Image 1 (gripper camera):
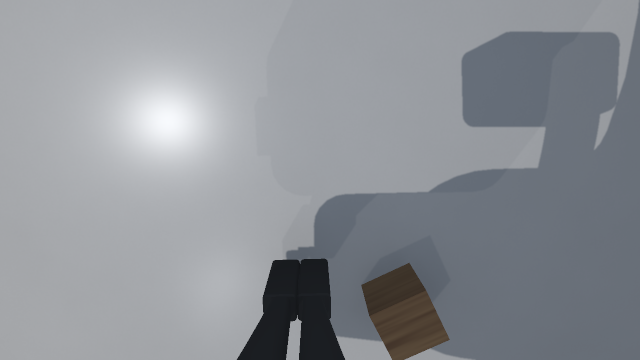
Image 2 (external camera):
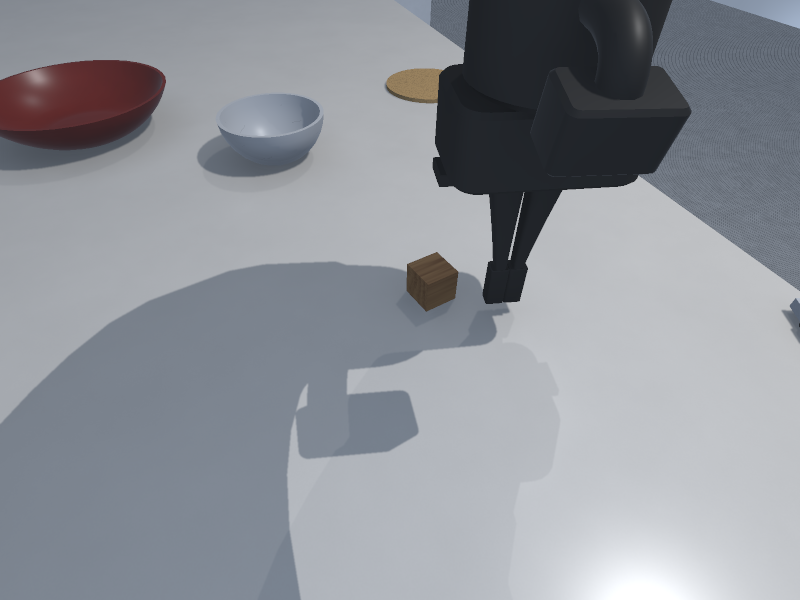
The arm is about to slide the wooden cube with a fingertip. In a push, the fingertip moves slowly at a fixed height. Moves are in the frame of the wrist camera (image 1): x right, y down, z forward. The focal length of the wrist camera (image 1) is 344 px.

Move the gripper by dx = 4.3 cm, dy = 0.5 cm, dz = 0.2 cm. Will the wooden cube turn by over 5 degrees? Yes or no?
Yes
